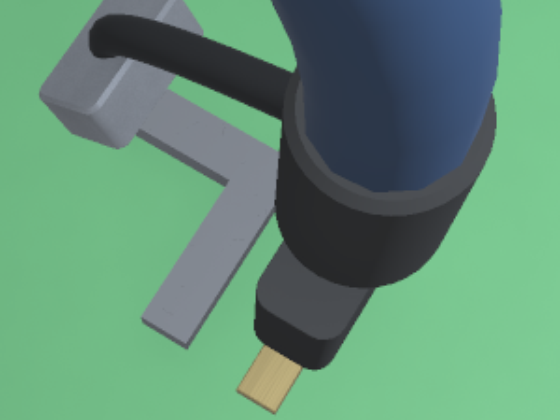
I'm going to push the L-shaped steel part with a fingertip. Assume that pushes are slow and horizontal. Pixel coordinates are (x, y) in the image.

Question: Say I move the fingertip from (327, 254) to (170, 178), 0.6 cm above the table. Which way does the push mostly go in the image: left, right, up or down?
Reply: left

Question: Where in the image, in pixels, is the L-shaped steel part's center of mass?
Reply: (204, 195)

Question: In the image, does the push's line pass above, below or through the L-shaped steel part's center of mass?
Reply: Through it

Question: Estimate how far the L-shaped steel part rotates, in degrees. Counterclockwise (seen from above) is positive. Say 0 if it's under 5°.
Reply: 0
